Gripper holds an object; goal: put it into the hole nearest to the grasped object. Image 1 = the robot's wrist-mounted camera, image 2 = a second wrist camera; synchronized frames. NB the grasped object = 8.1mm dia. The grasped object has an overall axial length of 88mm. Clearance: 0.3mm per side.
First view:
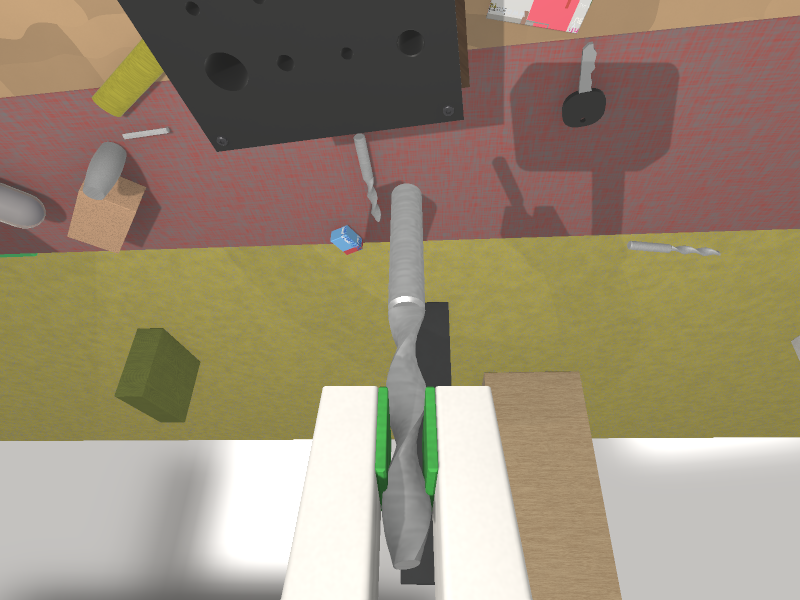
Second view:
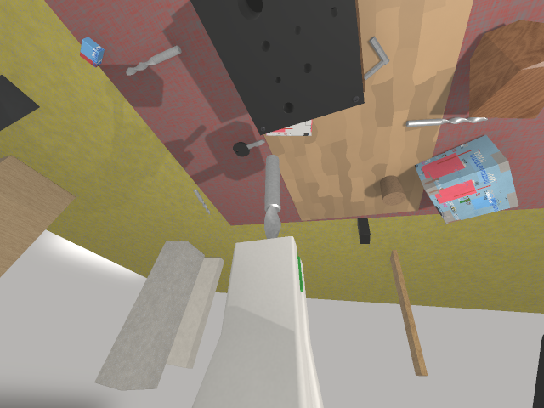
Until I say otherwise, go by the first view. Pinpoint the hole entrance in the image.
(410, 43)
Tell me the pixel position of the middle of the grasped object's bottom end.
(406, 193)
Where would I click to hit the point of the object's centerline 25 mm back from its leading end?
(406, 261)
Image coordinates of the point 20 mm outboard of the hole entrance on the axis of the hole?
(410, 81)
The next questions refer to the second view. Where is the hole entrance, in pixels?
(288, 108)
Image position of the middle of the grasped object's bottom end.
(272, 159)
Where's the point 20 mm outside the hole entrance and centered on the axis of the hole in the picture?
(285, 121)
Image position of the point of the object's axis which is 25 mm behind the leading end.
(272, 188)
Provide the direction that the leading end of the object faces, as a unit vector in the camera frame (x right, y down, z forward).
[0.00, -0.78, 0.63]
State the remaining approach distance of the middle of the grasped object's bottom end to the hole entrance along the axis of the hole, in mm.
63.0 mm
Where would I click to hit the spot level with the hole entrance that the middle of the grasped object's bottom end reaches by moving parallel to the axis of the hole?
(283, 108)
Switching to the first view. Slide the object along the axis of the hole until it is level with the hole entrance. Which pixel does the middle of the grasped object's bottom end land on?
(409, 55)
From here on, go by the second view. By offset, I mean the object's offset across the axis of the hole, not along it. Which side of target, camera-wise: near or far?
Far.
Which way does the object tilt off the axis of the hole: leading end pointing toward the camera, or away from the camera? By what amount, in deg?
Away, 2°
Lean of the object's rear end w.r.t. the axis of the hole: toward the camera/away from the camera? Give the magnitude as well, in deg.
Toward, 2°
